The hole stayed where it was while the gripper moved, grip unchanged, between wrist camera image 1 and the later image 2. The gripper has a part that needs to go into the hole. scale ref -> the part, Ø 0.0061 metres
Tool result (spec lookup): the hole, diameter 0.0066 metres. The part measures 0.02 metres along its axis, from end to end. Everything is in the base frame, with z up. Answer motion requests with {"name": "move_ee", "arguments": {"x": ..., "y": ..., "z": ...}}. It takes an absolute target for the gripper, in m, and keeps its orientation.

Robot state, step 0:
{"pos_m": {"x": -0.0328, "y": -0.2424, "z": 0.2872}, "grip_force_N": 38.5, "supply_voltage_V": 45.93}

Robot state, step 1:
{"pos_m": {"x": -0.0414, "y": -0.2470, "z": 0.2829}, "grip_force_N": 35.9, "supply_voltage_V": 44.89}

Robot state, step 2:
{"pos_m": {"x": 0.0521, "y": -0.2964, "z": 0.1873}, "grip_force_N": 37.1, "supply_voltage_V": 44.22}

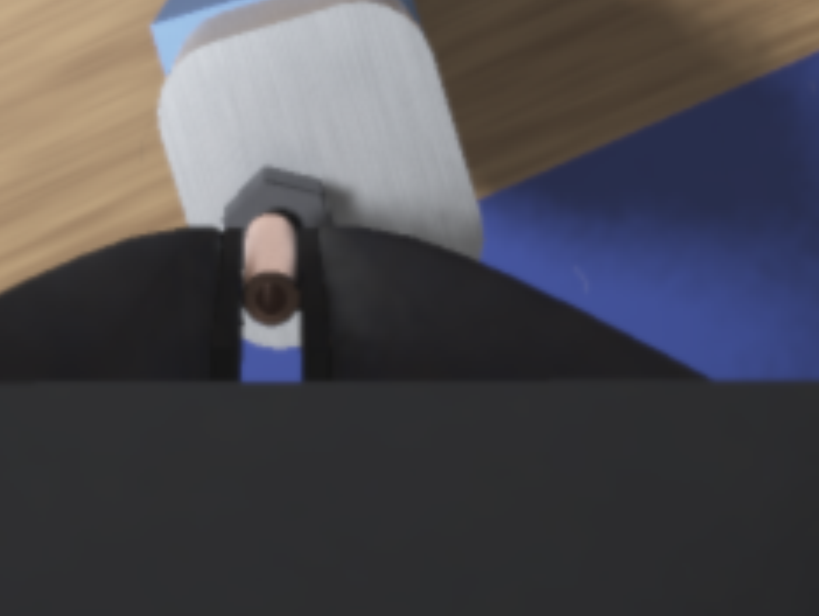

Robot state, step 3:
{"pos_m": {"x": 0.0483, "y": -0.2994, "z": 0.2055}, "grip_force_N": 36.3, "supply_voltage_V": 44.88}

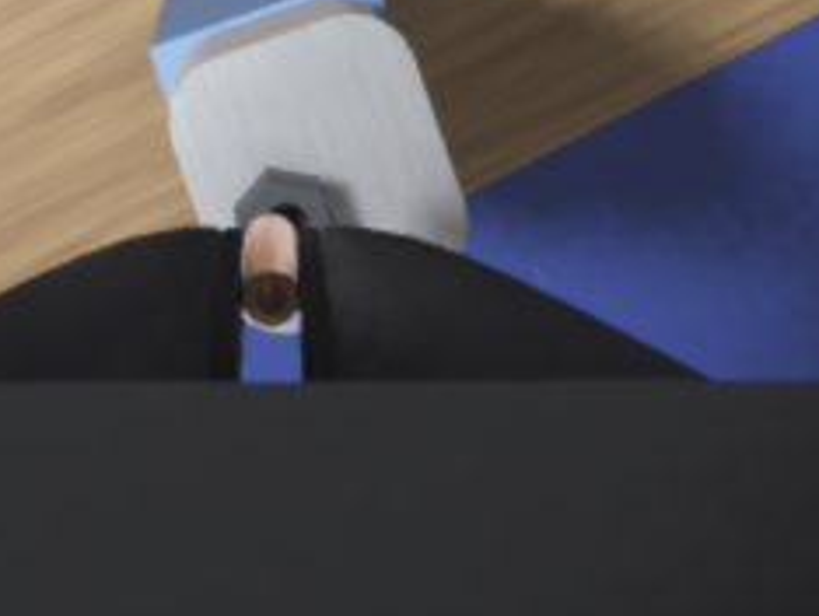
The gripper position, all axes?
{"x": 0.0483, "y": -0.2994, "z": 0.2055}

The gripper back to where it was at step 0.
{"name": "move_ee", "arguments": {"x": -0.0328, "y": -0.2424, "z": 0.2872}}
